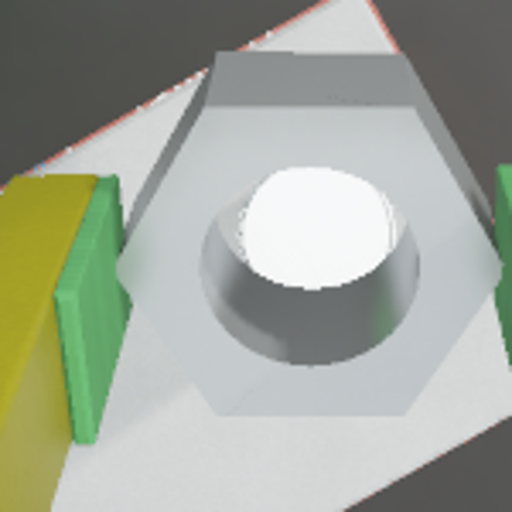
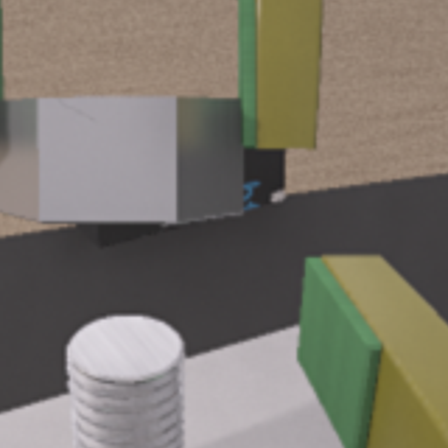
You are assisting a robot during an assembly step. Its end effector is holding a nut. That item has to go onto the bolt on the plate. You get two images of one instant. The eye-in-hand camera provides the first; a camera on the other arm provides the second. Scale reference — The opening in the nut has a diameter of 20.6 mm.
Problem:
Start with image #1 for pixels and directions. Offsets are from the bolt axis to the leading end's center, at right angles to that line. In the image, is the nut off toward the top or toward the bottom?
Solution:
Top
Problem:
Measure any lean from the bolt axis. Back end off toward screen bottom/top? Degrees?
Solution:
Toward screen bottom, 22°
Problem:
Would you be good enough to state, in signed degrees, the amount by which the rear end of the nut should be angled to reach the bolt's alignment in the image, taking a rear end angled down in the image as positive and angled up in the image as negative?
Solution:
-22°
